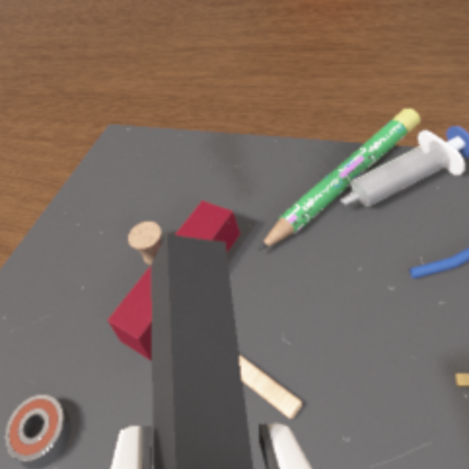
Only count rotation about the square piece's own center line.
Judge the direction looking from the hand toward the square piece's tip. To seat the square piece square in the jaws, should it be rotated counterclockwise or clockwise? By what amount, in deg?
counterclockwise, 16°
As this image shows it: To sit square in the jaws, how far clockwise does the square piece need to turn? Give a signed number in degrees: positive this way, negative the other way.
-16
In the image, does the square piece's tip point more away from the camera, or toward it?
away
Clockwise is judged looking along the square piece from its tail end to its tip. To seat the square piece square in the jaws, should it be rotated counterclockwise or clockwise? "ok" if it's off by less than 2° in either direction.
counterclockwise
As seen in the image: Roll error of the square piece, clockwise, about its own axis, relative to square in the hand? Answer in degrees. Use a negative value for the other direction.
16
